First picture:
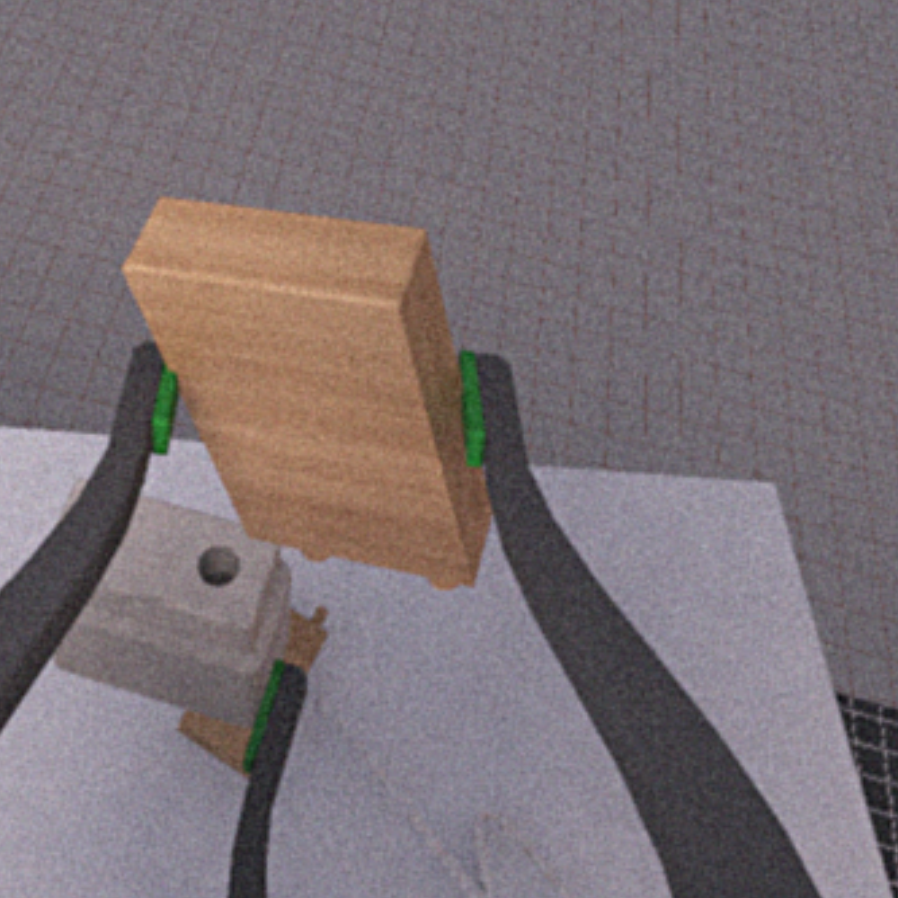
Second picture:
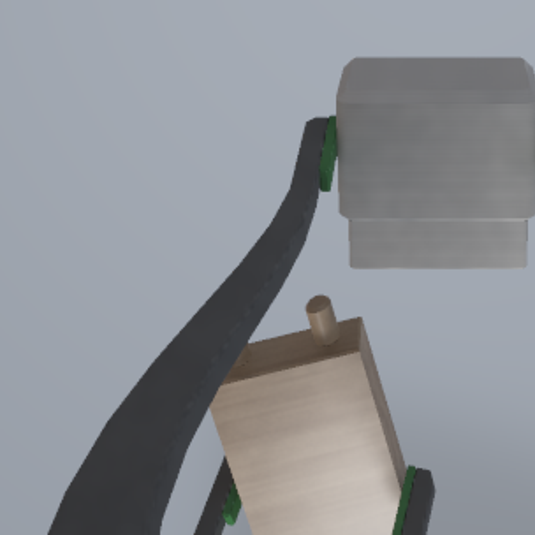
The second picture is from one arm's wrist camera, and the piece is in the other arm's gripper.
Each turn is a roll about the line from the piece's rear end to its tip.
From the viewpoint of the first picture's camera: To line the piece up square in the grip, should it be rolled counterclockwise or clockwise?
Counterclockwise
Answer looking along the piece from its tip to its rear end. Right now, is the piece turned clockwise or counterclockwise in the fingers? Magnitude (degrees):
17 degrees counterclockwise
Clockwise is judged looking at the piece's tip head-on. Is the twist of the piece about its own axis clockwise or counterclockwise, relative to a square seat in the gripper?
Counterclockwise
